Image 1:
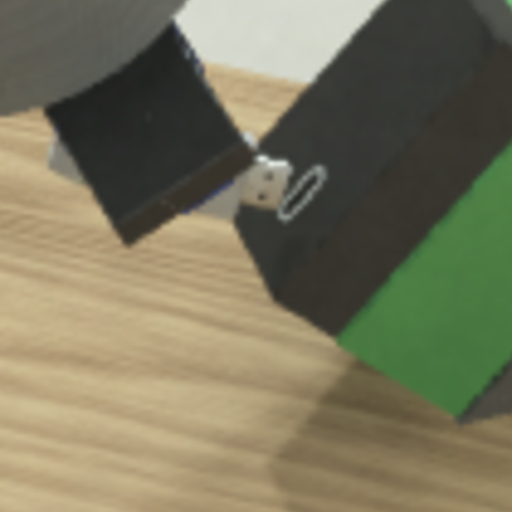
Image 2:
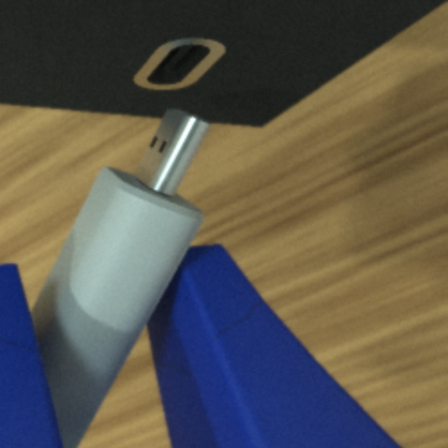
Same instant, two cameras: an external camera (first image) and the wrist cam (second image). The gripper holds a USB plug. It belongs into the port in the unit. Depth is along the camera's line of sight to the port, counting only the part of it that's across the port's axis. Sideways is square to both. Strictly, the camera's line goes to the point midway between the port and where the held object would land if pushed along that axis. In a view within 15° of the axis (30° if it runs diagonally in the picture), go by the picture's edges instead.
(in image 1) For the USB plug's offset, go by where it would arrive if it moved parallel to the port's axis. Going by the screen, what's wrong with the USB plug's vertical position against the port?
It's low

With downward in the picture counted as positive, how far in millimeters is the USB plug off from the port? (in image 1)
+1 mm

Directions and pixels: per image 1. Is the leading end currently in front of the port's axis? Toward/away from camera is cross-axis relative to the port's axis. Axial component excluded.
yes

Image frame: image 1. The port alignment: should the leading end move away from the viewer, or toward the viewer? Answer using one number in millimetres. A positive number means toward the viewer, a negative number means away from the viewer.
-1

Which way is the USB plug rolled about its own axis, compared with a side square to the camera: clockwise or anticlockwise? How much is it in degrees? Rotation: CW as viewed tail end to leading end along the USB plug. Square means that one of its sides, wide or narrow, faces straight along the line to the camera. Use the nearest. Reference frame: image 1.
Unclear from this view: probably between 43 deg clockwise and 1 deg anticlockwise. I'd look again from closer, or from another side.

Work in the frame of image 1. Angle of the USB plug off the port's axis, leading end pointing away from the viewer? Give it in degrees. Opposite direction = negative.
-22

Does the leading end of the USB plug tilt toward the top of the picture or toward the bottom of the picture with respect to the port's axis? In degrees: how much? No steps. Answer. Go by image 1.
19 deg up

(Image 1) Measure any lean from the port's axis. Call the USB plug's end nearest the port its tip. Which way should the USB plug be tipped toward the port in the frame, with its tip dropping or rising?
dropping
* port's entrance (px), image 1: [301, 193]
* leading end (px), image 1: [284, 188]
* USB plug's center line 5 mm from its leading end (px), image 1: [255, 181]
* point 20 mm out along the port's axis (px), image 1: [213, 137]
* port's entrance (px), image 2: [177, 65]
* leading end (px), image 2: [189, 114]
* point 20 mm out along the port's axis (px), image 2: [156, 288]
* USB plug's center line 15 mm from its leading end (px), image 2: [110, 266]
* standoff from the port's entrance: 4 mm
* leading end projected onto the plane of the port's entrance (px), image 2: [194, 68]
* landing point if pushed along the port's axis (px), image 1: [303, 200]

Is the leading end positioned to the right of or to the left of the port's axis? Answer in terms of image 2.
right

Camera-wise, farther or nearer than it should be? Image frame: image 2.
Farther
